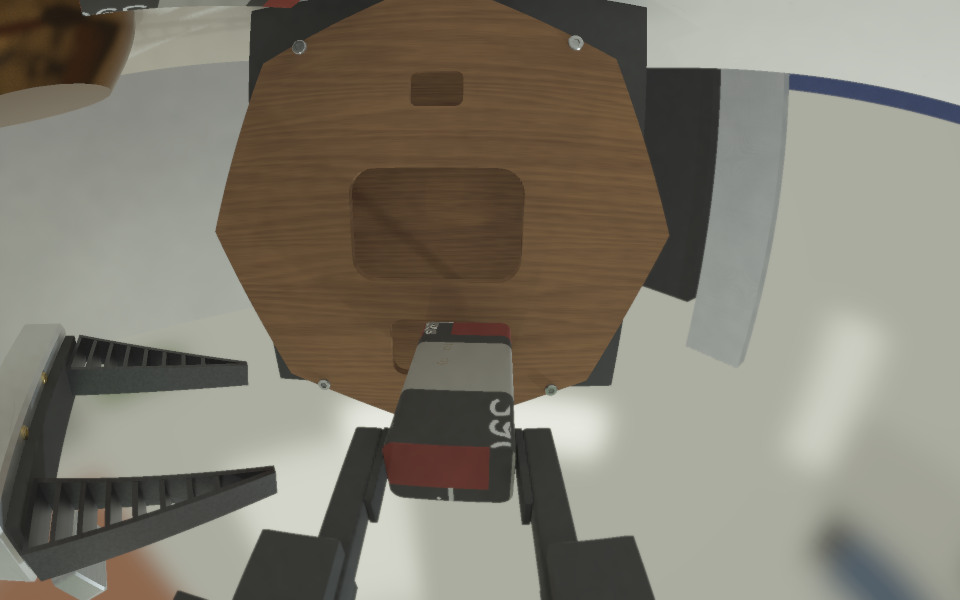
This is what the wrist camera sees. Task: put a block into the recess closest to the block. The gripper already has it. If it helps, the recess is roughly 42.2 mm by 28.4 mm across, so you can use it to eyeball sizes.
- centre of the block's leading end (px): [467, 346]
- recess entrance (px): [437, 348]
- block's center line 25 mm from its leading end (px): [462, 378]
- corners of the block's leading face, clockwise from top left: [423, 321], [511, 323], [509, 370], [426, 368]
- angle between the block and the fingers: 4°
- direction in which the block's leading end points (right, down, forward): [0.05, -0.40, 0.91]
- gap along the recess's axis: 0.0026 m
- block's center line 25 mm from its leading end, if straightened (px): [466, 376]
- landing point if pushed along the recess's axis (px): [467, 344]
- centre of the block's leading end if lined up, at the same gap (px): [436, 351]

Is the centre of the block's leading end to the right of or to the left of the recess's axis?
right

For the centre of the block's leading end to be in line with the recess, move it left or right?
left

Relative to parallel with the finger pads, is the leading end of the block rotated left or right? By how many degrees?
3° right

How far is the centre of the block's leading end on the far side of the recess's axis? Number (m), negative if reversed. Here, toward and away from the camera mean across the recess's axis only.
-0.0038

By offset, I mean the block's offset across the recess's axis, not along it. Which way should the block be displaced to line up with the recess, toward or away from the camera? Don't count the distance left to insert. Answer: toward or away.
away

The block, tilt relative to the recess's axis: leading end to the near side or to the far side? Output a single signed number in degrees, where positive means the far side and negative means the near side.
-2

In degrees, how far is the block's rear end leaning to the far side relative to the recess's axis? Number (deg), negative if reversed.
2

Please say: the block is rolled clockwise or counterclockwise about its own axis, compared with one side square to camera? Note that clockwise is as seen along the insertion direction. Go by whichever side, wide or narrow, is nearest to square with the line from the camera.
counterclockwise

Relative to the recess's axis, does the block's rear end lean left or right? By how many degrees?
3° left

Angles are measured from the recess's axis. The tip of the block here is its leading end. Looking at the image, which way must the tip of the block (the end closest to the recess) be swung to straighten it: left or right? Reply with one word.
left
